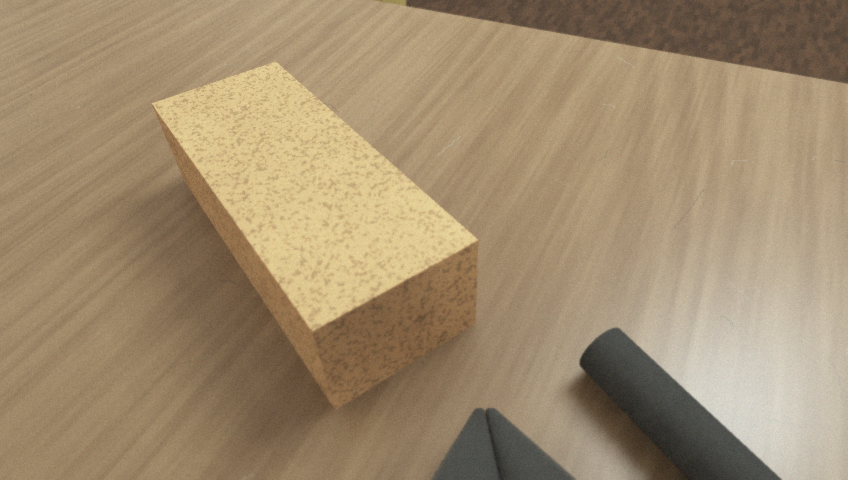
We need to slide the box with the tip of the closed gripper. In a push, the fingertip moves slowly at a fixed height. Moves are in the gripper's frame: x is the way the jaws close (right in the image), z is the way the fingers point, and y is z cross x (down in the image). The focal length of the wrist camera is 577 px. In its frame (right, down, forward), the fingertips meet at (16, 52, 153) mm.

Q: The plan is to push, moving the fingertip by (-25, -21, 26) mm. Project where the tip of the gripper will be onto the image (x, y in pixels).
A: (396, 334)

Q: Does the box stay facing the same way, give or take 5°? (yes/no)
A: yes
